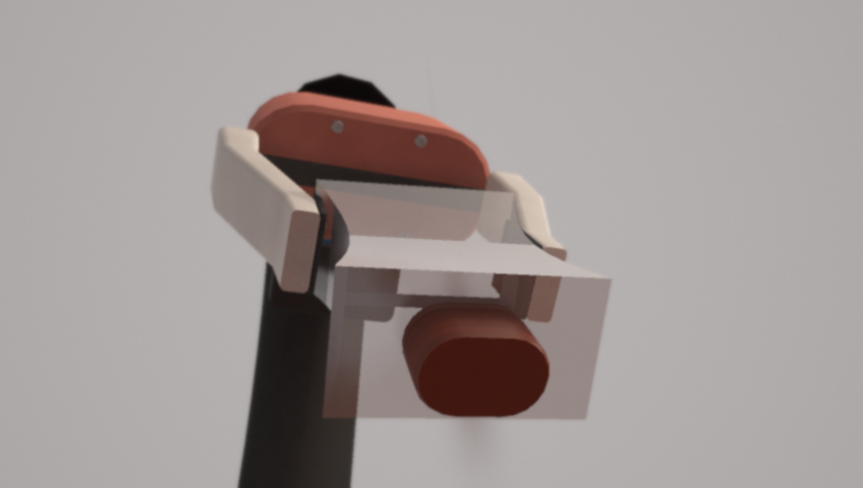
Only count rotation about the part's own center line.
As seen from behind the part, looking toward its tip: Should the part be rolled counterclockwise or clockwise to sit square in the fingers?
Counterclockwise
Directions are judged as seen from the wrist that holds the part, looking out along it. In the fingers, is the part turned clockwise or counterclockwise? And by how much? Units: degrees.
Clockwise, 5 degrees
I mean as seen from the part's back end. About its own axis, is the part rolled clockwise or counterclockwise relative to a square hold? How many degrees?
Clockwise, 5 degrees
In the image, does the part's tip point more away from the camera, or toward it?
Toward
